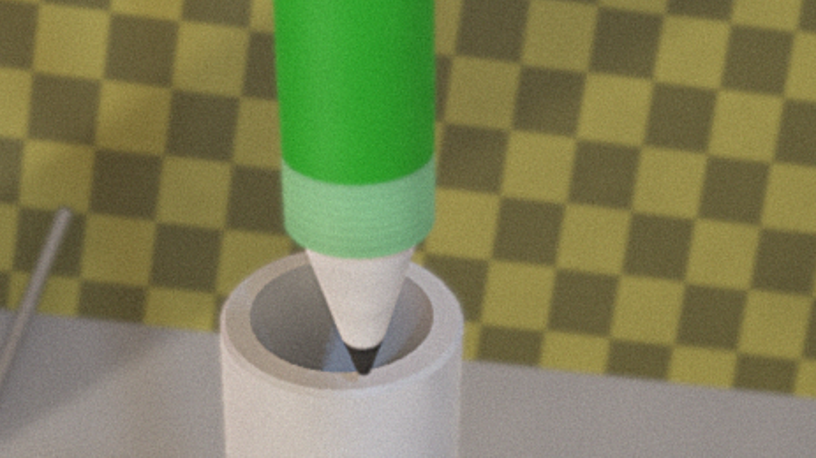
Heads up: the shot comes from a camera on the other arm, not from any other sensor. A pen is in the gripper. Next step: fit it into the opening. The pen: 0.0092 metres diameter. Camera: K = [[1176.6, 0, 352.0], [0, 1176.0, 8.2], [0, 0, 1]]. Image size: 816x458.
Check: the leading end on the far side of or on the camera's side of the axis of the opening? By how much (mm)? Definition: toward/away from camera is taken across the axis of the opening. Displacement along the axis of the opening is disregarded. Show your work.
Leading end at (363, 371), opening at (341, 312)
Gap along the axis ≈ 2.6 mm
Pushed straight in, it lands at (363, 403)
Its miss has a component of 90.4 px towards the camera
Scale that way ≈ 9.29 px/mm
Offset = 90.4 / 9.29 = 9.7 mm
Answer: 9.7 mm to the camera's side
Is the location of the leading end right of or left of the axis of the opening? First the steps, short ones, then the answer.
Leading end at (363, 371), opening at (341, 312)
Gap along the axis ≈ 2.6 mm
Pushed straight in, it lands at (363, 403)
Its miss has a component of 21.9 px right
Scale that way ≈ 14.47 px/mm
Offset = 21.9 / 14.47 = 1.5 mm
Answer: right
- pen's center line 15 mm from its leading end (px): (358, 166)
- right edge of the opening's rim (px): (433, 312)
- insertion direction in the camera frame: [0.00, 0.93, 0.37]
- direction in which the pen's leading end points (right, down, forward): [0.03, 0.93, 0.37]
